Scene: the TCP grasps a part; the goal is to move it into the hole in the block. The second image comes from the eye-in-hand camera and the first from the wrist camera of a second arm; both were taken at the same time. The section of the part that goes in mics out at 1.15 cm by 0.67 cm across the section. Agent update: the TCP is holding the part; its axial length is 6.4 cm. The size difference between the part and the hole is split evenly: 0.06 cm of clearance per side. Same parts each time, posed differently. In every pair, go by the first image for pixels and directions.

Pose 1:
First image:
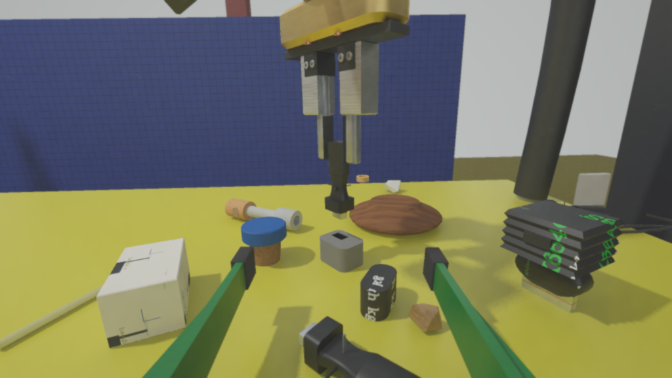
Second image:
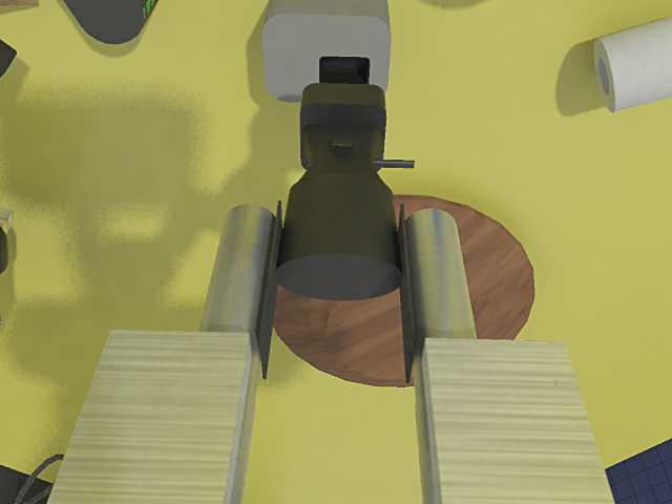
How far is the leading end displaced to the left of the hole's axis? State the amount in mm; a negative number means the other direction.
0.0

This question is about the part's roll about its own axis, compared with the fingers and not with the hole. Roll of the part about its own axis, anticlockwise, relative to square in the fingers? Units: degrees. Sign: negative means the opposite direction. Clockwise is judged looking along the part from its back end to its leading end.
0

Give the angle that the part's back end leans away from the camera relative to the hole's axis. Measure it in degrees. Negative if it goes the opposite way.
0

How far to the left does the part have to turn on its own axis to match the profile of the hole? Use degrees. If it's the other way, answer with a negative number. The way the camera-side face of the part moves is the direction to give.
0

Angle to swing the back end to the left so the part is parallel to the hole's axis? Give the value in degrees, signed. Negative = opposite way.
0
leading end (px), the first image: [339, 217]
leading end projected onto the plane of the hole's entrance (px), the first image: [340, 235]
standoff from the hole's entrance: 17.1 mm

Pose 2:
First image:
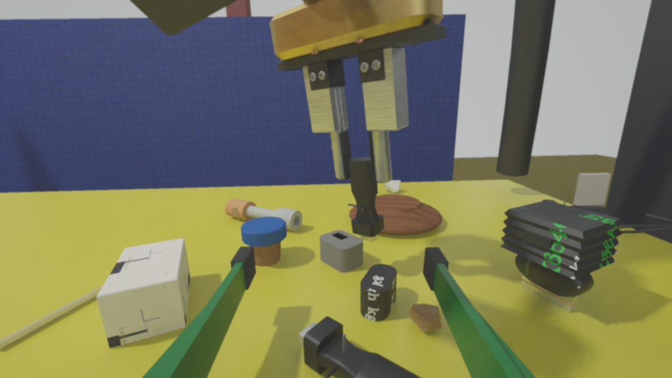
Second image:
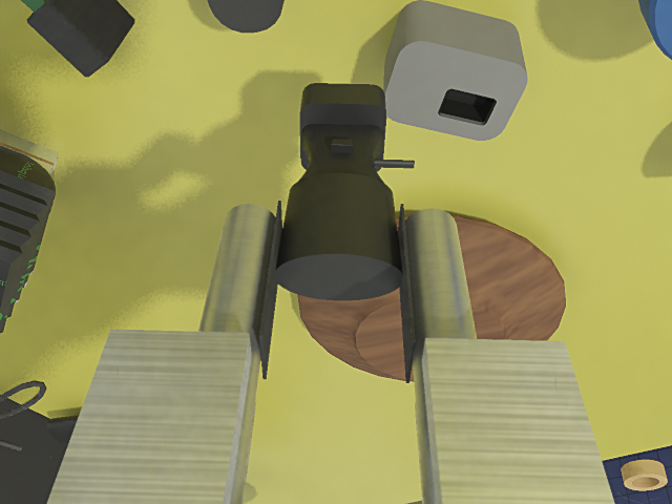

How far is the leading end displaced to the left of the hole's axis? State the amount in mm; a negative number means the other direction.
-23.9

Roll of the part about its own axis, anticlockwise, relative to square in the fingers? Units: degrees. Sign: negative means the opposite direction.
0

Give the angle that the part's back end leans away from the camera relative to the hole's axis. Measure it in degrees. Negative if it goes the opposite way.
-3

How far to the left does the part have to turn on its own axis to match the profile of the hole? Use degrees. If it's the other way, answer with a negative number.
+12

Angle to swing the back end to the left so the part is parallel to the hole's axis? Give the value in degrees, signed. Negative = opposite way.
-6
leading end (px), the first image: [369, 238]
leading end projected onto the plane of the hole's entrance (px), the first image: [369, 248]
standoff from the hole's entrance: 7.9 mm

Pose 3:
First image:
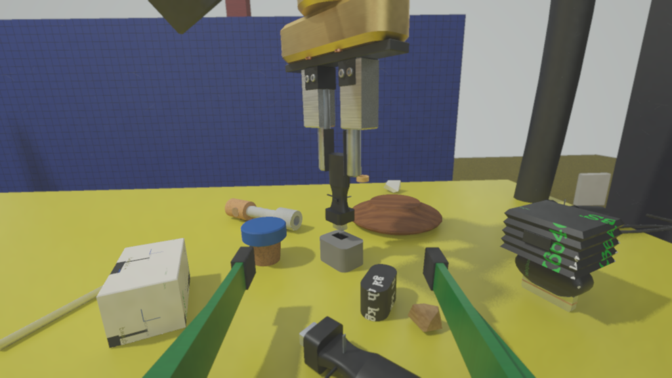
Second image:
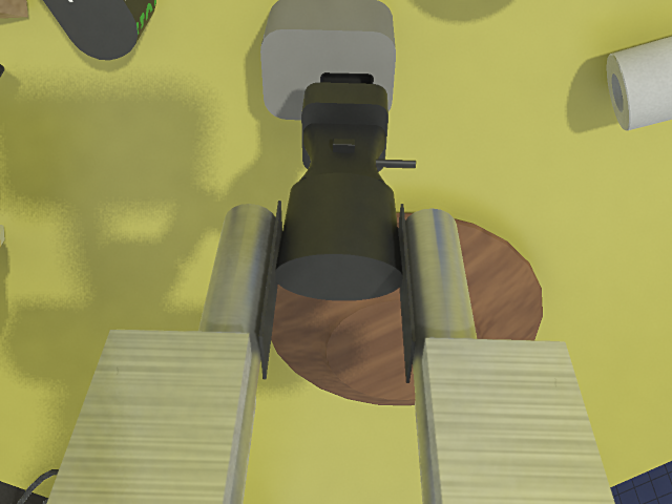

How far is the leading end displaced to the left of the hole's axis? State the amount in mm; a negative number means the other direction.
-0.1

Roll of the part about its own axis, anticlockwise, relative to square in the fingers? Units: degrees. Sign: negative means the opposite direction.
0

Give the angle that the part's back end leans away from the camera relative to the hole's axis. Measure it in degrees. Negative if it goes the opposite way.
0

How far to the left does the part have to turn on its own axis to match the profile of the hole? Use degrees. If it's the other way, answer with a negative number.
0

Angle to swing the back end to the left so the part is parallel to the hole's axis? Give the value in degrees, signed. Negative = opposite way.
0
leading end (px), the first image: [340, 228]
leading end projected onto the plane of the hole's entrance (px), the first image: [340, 236]
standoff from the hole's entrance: 7.0 mm

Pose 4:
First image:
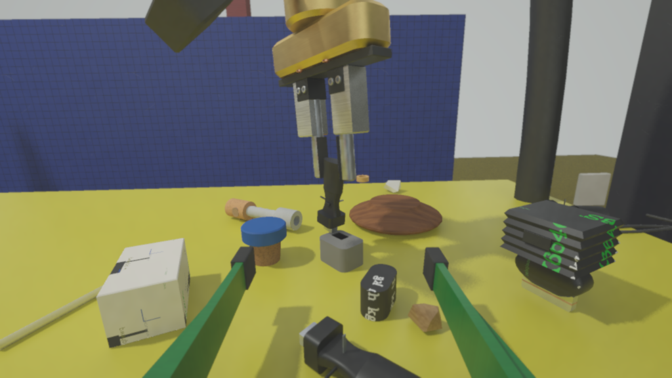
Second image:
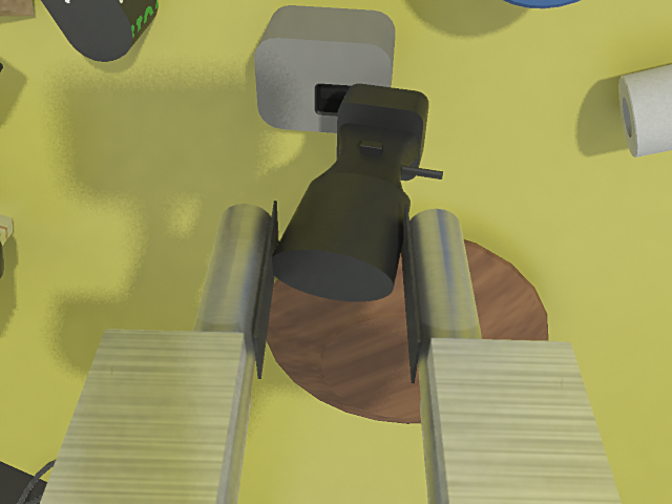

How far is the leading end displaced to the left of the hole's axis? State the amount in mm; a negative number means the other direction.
+8.3

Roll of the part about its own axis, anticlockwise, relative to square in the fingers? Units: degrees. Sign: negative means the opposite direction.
0

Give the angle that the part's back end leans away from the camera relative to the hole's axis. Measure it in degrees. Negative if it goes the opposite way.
-6

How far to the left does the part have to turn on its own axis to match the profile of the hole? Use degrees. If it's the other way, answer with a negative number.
0

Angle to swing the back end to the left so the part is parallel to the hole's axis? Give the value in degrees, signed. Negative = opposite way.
+4
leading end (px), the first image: [330, 230]
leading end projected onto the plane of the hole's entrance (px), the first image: [330, 231]
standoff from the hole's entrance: 1.5 mm
